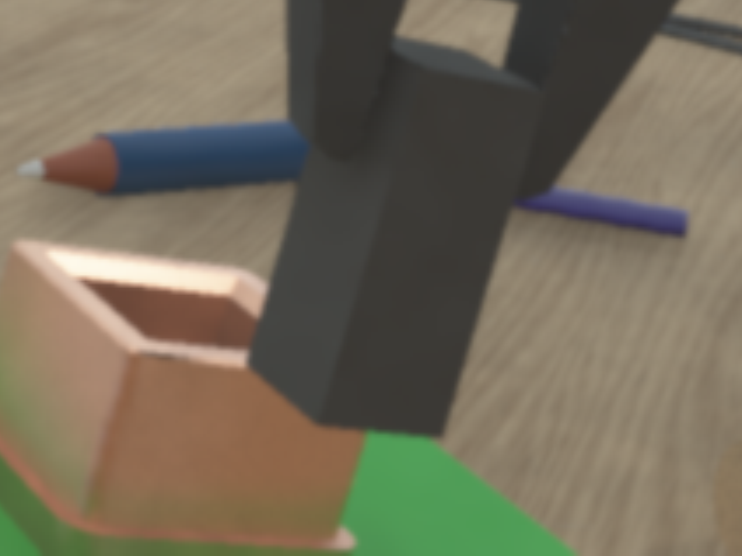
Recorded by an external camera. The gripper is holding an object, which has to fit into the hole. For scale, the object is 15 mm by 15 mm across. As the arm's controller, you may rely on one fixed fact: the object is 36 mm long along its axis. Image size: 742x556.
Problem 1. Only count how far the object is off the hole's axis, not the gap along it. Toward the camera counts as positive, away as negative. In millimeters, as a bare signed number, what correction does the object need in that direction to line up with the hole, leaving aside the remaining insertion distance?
-23.2
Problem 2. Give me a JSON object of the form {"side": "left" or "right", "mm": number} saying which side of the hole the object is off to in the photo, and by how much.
{"side": "right", "mm": 17.4}
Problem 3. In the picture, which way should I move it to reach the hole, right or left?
left
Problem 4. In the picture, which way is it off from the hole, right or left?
right
